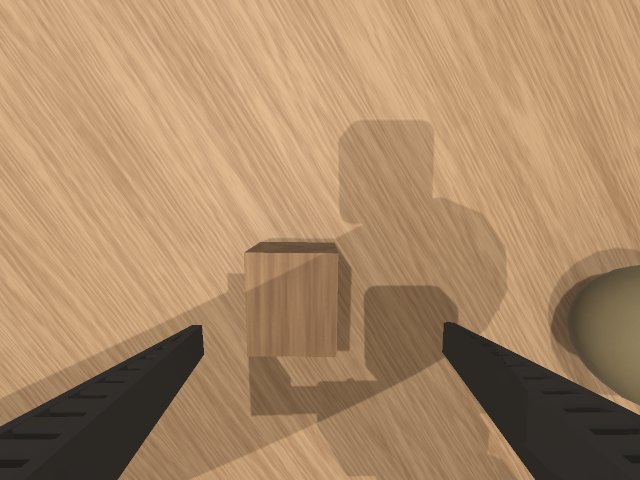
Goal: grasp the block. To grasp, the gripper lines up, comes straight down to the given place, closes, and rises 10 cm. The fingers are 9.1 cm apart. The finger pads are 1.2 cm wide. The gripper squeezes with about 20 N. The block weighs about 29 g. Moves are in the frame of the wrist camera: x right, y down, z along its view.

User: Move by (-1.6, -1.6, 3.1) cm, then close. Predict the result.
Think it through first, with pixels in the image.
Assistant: Open fingertips: (198, 284) and (381, 282)
Their height above the table: 0.5 cm
Way in: clear.
The fingers overlap it by 2.5 cm from their tips.
Width at the pads: 3.7 cm
Once gripped, the pads press on it head-on.
Weight: about 29 g
Center of mass: (294, 294), 0.2 cm horizontally from the middle of where it's gripped
The pads can hold that.
Answer: It's held firmly, and lifts cleanly.

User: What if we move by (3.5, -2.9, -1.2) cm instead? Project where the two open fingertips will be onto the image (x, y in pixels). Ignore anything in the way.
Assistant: (293, 267) and (565, 264)

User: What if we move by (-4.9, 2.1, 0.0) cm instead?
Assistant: (73, 394) and (312, 392)
